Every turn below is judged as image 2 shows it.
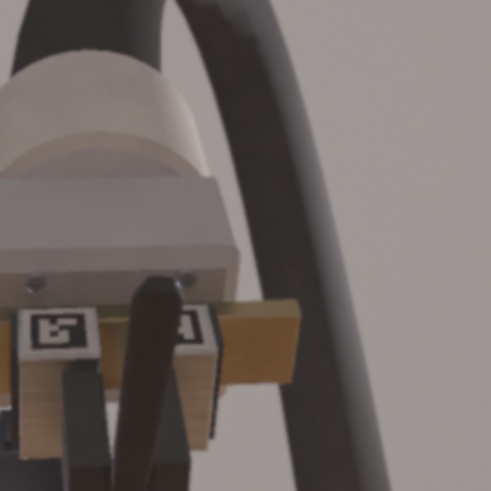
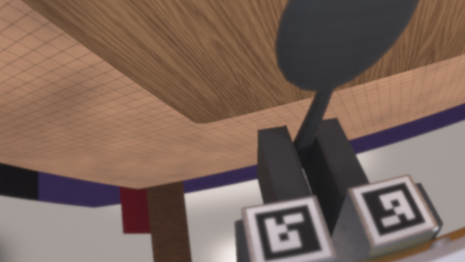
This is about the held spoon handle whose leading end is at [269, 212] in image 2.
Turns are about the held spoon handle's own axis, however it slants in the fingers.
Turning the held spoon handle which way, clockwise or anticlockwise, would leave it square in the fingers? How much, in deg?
Clockwise, 6 degrees
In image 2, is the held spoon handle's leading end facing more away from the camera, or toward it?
Away
